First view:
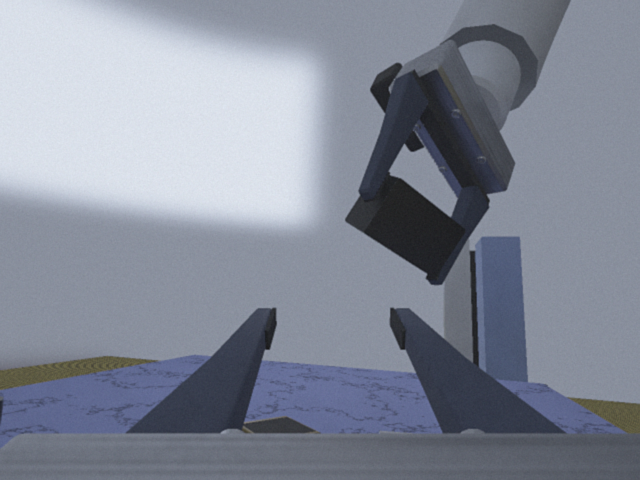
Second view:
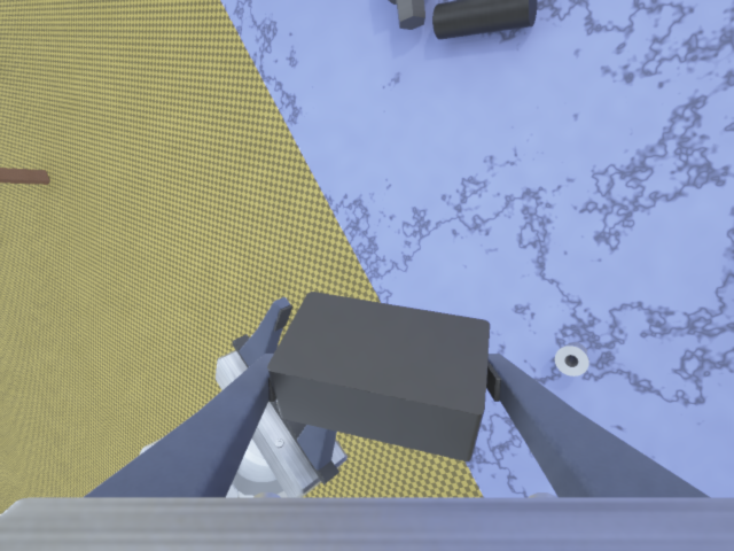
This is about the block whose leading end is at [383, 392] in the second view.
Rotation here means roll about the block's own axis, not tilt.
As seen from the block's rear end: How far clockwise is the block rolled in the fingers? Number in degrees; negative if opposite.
14.9

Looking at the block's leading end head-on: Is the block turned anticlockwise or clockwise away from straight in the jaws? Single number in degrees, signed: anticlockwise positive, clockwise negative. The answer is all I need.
14.9

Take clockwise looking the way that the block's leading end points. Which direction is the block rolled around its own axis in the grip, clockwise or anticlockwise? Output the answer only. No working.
clockwise

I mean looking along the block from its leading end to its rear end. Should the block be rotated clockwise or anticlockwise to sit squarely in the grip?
clockwise
